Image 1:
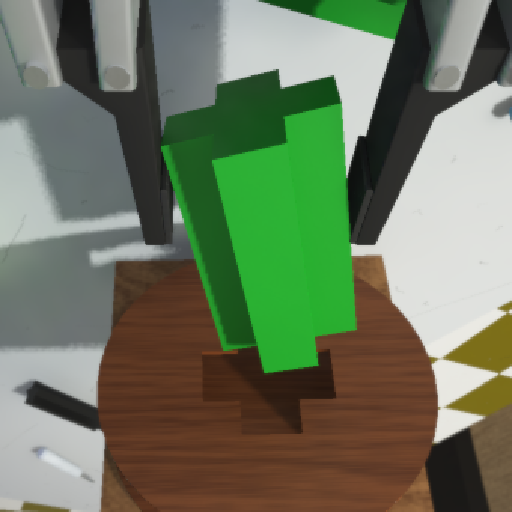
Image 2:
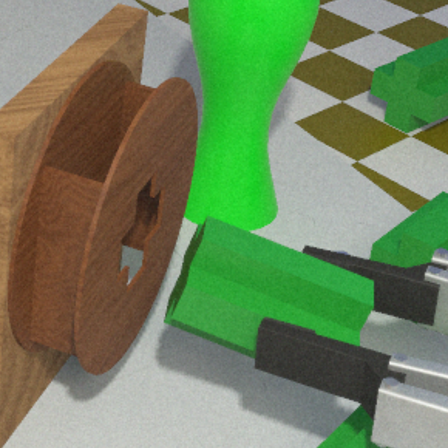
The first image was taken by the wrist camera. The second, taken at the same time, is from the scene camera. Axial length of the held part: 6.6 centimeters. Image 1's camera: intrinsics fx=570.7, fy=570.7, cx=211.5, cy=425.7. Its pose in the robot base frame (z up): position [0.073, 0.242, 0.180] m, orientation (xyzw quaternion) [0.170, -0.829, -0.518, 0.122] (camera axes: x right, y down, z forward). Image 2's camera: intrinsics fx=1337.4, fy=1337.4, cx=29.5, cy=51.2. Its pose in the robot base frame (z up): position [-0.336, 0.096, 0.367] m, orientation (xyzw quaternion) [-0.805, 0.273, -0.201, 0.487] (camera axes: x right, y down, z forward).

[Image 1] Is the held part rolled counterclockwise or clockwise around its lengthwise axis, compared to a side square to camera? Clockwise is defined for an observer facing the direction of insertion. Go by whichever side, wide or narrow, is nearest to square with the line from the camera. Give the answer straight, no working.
clockwise

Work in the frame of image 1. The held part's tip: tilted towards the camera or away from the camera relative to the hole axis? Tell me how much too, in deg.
11° towards

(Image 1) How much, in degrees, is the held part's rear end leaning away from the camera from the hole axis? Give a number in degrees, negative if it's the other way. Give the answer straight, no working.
11

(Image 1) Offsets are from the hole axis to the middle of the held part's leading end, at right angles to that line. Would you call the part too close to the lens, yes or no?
No

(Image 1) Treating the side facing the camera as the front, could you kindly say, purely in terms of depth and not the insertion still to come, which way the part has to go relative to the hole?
Toward the front

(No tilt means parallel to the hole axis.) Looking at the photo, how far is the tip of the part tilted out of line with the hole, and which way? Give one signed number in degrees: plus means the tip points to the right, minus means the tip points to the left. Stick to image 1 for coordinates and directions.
16°

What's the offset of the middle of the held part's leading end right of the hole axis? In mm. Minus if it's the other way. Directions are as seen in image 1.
3.3

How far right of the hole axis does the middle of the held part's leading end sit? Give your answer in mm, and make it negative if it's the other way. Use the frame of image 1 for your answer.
3.3
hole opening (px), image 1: (267, 374)
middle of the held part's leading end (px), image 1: (287, 323)
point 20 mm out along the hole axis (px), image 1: (273, 342)
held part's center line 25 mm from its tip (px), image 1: (275, 258)
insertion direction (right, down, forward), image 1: [0.00, 0.43, 0.90]
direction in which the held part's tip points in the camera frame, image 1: [0.24, 0.62, 0.74]
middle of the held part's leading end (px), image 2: (185, 269)
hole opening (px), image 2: (141, 232)
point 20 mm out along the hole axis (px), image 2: (190, 247)
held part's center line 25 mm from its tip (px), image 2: (247, 293)
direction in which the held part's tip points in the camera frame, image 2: [-0.93, -0.36, 0.06]
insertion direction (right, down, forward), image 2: [-0.89, -0.24, 0.37]
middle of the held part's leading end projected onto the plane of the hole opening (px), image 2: (135, 252)
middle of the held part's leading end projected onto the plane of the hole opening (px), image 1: (280, 358)
